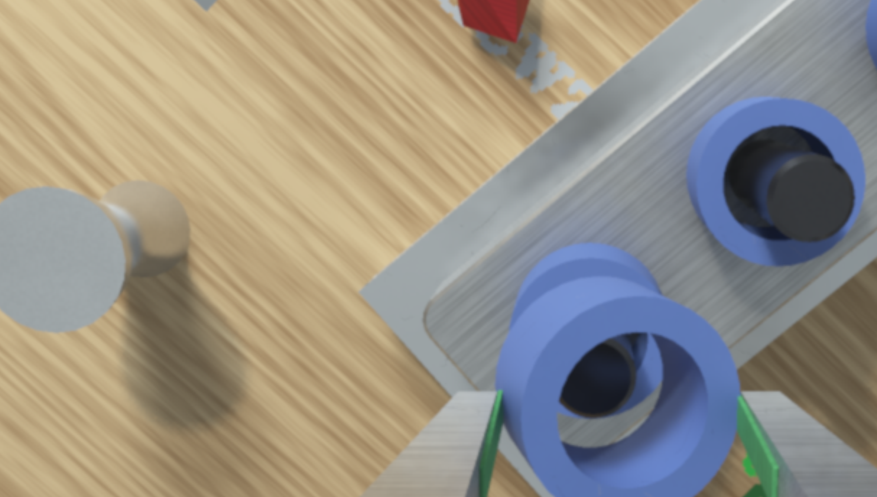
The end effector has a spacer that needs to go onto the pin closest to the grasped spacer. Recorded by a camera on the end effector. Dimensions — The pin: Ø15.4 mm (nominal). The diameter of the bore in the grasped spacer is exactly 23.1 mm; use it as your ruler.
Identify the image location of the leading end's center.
(596, 378)

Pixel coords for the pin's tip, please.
(593, 378)

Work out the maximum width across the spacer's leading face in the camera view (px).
207 px

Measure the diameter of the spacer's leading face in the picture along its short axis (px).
190 px

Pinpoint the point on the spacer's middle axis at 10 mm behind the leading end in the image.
(614, 394)

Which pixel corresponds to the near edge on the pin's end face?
(591, 341)

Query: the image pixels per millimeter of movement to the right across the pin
5.7

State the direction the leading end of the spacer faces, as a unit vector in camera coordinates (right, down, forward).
[-0.27, -0.09, 0.96]

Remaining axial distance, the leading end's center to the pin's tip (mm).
13.5 mm

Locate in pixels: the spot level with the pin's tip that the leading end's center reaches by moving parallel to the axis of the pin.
(594, 355)

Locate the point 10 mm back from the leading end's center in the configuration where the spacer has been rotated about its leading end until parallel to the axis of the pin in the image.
(597, 397)

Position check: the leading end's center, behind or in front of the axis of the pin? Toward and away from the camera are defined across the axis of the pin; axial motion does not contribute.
in front

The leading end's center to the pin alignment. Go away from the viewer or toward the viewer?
away

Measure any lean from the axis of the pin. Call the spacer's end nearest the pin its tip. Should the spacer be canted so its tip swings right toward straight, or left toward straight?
Right
